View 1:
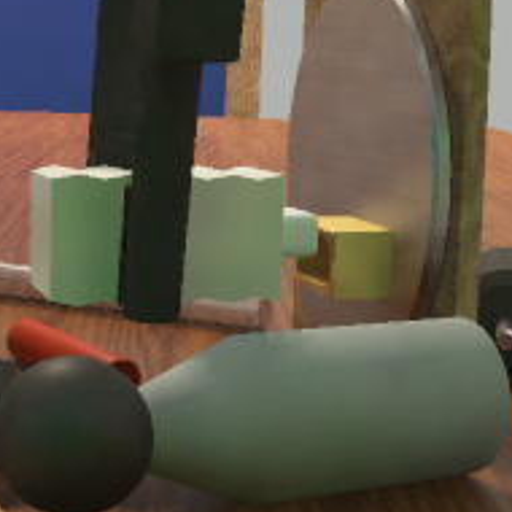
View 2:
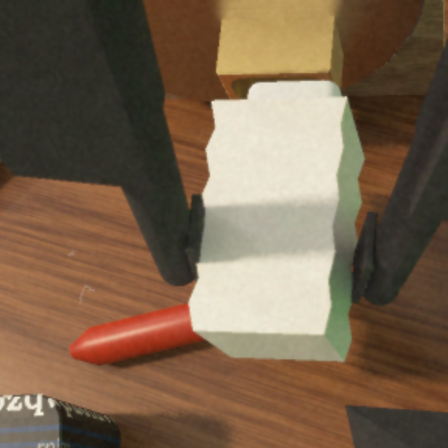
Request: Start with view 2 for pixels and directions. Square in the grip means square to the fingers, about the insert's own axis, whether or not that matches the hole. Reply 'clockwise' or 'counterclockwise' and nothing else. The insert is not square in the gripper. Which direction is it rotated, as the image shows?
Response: counterclockwise

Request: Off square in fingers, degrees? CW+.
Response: -15°

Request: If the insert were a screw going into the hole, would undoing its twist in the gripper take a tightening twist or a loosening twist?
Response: It would take a tightening twist of 15 degrees.

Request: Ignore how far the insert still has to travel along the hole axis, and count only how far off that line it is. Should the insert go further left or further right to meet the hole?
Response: left

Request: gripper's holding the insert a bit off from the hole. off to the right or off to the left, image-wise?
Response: to the right

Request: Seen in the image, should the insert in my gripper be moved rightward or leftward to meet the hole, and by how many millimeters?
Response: Leftward, 3.4 mm

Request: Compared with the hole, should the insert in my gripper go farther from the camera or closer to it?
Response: It should go farther from the camera.

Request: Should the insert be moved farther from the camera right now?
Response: Yes
